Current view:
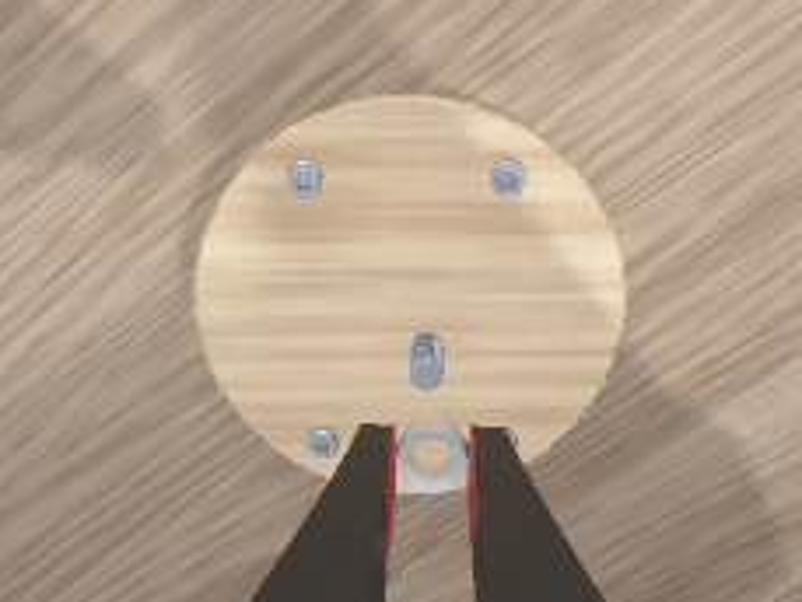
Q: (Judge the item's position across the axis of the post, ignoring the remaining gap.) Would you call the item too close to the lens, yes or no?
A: Yes
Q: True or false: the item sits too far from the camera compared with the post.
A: False
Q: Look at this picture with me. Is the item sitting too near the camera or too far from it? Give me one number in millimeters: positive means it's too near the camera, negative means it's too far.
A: +2 mm
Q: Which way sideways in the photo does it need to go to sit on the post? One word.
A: left
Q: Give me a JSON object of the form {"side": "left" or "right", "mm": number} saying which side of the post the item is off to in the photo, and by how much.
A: {"side": "right", "mm": 1}
